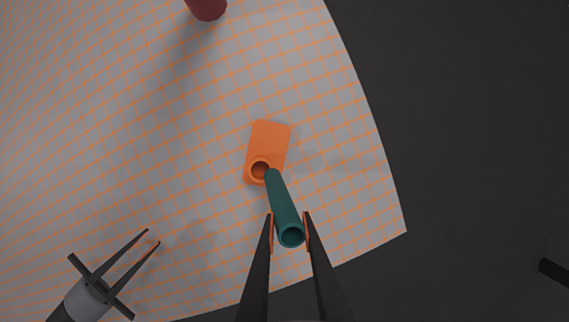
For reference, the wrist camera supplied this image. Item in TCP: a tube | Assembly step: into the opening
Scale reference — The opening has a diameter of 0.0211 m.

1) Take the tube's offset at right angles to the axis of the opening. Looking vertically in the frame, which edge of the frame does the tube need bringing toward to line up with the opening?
The top edge

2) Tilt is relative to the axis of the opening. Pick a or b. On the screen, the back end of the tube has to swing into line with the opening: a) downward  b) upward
b

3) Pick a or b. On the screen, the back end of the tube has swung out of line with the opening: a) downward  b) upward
a

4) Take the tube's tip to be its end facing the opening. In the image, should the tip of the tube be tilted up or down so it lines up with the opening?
down

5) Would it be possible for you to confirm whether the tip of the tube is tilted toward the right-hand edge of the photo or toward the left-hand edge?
It is tilted toward the left-hand edge.

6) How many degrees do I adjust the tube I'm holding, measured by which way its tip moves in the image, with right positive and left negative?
3°

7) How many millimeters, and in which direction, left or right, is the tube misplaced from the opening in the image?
12 mm, right

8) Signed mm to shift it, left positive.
12 mm

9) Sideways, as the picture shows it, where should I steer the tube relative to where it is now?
Further left
